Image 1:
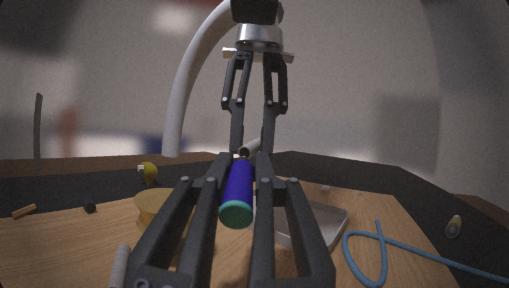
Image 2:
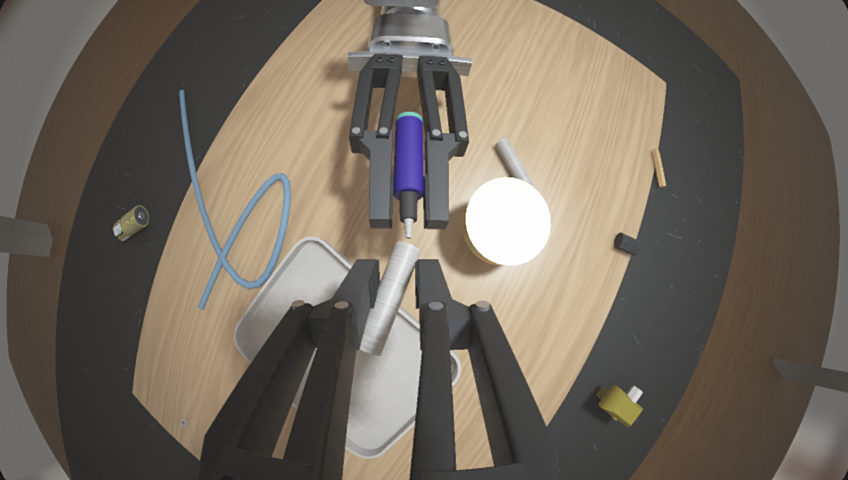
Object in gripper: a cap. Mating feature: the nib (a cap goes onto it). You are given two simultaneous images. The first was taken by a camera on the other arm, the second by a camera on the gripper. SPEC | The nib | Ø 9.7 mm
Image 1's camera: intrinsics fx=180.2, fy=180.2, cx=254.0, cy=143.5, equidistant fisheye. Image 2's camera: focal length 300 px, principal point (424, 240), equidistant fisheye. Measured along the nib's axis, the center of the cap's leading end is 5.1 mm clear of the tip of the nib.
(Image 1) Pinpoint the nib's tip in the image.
(244, 157)

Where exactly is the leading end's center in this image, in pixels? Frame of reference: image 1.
(244, 153)

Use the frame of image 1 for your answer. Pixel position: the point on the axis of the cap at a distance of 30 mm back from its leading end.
(256, 145)

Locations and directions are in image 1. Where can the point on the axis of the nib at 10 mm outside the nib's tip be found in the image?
(244, 153)

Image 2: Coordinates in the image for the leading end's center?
(408, 246)

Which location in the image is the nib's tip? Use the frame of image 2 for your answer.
(408, 237)

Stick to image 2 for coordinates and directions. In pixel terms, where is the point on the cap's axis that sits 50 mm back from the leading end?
(369, 345)

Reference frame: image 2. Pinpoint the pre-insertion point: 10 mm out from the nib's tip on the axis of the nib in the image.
(408, 257)

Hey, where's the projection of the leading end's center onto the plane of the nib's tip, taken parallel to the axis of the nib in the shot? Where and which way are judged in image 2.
(408, 236)

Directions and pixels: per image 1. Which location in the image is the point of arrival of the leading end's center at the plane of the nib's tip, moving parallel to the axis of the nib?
(244, 155)

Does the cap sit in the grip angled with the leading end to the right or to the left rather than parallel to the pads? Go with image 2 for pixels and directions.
Right

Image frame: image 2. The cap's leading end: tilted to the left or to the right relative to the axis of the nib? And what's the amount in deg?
Right, 21 deg

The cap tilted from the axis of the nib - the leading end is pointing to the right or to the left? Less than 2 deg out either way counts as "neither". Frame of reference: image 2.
Right

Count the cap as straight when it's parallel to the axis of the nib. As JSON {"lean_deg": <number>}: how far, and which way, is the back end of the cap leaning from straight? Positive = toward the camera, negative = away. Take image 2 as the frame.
{"lean_deg": -4}

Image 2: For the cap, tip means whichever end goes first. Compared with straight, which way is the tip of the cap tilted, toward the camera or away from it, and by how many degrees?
Toward the camera, 4°

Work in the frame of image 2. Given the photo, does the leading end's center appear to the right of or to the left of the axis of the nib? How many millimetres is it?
0.0 mm

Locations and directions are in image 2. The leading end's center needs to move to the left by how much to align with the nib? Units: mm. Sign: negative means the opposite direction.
0.0

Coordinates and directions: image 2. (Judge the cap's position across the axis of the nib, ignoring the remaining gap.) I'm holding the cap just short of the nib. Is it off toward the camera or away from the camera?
It's off toward the camera.

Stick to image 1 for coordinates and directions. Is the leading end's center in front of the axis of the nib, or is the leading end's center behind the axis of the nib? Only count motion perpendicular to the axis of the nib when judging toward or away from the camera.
In front

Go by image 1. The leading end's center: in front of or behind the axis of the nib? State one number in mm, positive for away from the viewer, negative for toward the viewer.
-1.8
